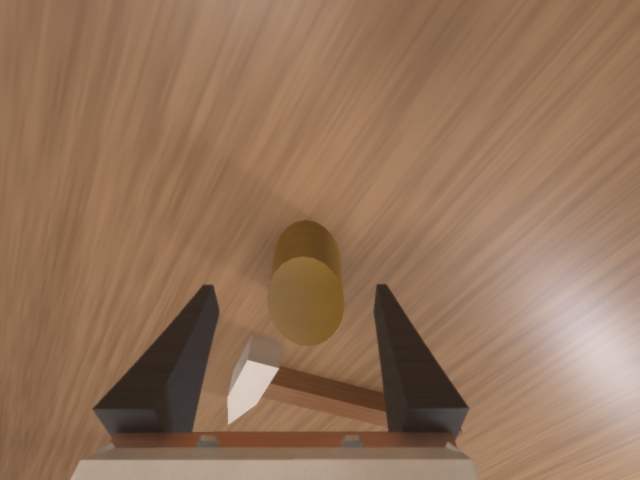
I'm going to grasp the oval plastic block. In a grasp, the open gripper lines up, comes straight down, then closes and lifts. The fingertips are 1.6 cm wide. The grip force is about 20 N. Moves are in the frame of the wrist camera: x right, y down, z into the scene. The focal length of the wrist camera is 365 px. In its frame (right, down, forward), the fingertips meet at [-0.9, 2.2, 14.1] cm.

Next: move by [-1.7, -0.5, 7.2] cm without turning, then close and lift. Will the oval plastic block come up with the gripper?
No

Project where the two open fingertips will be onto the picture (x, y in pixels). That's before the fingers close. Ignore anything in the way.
[223, 269] and [327, 269]

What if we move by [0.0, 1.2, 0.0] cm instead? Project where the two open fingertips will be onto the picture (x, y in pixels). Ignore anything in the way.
[216, 328] and [374, 328]

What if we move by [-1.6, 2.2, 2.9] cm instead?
[199, 335] and [330, 335]

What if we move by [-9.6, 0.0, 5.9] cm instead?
[72, 280] and [183, 280]

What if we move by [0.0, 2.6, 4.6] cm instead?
[242, 333] and [361, 333]

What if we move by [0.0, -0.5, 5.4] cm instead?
[245, 272] and [359, 272]

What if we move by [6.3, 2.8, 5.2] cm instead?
[364, 335] and [480, 335]

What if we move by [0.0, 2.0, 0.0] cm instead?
[216, 351] and [374, 350]

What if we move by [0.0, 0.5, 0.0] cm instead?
[216, 311] and [374, 310]
